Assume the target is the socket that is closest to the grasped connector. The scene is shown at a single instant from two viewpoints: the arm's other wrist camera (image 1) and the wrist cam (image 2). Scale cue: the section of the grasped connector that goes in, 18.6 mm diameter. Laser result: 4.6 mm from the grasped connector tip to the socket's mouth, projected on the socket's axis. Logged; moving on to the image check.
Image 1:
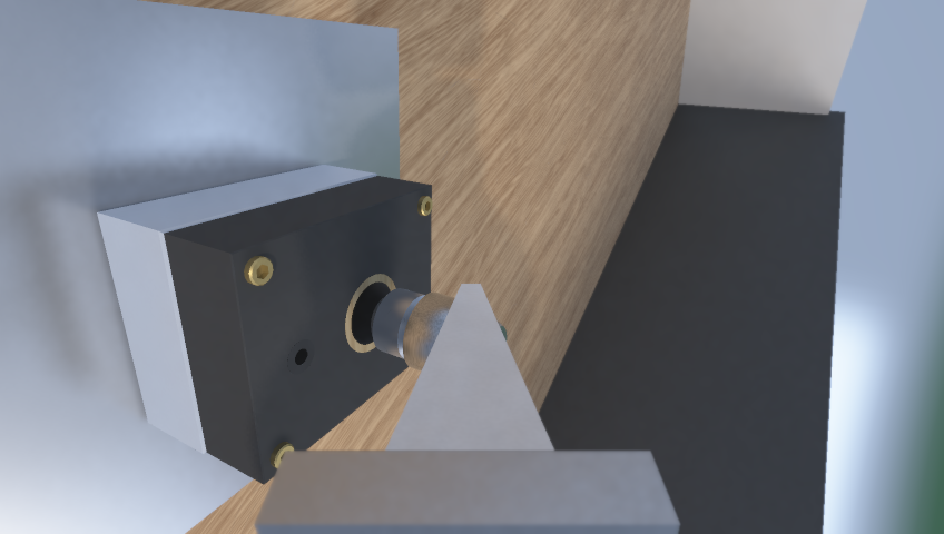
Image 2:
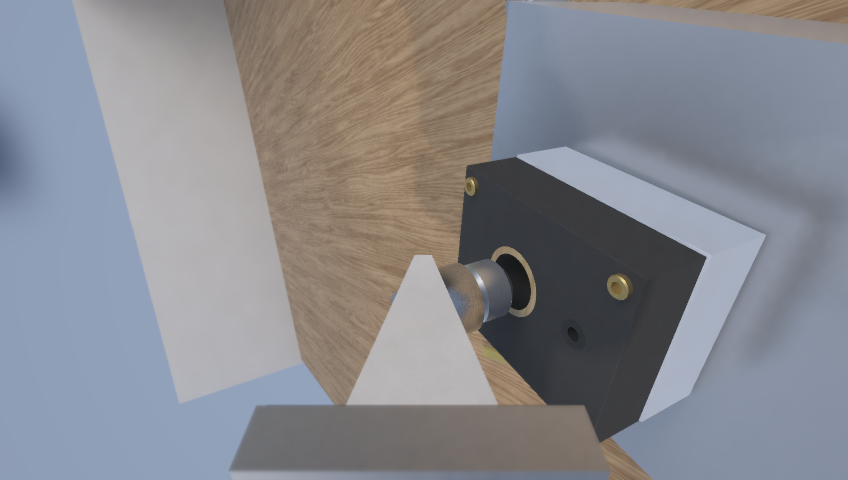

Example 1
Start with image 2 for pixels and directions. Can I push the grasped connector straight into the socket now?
Yes. It's lined up and straight, so push it straight in.
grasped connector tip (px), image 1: (385, 317)
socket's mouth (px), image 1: (372, 313)
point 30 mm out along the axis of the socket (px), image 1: (461, 341)
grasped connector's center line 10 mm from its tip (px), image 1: (413, 326)
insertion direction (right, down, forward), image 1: [-0.88, -0.21, 0.43]
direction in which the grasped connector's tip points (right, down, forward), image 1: [-0.88, -0.21, 0.43]
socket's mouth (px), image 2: (511, 281)
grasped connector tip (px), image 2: (500, 285)
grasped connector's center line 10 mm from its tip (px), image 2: (474, 293)
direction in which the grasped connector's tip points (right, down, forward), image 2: [0.88, -0.21, 0.43]
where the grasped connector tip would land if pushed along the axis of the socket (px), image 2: (511, 281)
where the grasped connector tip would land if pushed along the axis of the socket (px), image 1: (372, 313)
